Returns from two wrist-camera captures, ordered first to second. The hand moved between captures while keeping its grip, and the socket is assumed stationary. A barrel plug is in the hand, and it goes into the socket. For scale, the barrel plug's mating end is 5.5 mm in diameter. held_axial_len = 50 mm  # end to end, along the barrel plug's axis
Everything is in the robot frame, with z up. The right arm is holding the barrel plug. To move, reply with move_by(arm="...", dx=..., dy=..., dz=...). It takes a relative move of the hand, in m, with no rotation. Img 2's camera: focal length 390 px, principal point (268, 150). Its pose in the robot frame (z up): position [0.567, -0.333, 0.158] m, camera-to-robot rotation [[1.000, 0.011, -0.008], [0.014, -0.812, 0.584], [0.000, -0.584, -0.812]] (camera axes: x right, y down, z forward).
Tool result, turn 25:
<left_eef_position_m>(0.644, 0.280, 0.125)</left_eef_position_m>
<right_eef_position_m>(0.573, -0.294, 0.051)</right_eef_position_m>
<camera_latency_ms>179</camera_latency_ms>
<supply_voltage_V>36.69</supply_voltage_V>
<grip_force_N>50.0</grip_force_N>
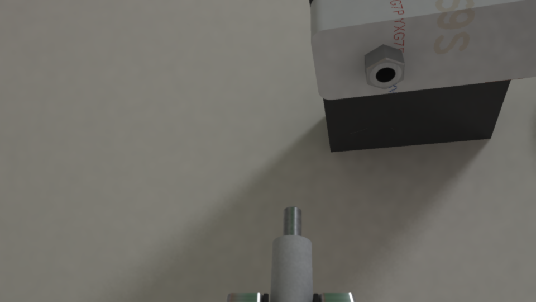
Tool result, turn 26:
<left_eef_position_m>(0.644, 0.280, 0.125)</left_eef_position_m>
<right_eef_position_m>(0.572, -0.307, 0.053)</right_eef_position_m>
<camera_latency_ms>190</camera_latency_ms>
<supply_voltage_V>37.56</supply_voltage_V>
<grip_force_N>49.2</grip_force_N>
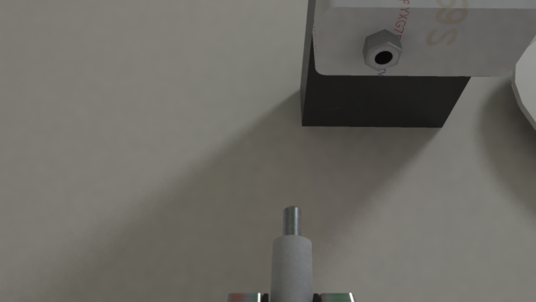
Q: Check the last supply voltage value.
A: 37.56 V
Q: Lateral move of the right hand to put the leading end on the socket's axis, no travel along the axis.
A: move_by(arm="right", dx=0.031, dy=0.000, dz=0.016)
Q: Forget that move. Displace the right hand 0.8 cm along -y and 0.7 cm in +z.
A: move_by(arm="right", dx=0.000, dy=-0.008, dz=0.007)
